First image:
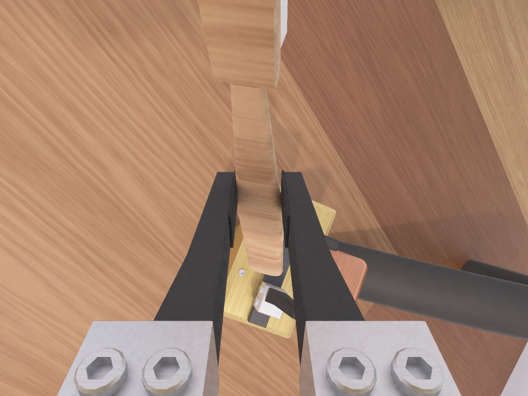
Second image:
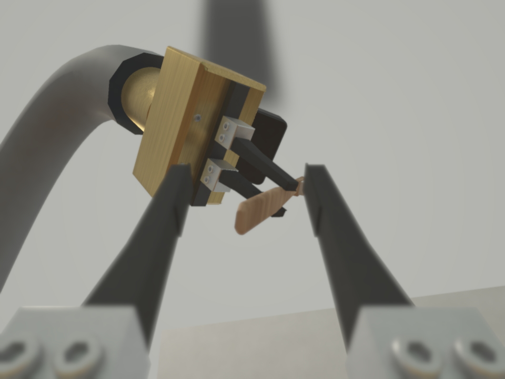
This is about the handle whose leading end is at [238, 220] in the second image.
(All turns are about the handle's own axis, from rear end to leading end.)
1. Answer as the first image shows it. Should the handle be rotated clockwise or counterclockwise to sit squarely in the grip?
Counterclockwise

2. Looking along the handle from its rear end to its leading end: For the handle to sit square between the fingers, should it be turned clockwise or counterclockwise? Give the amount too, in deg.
Counterclockwise, 16 degrees
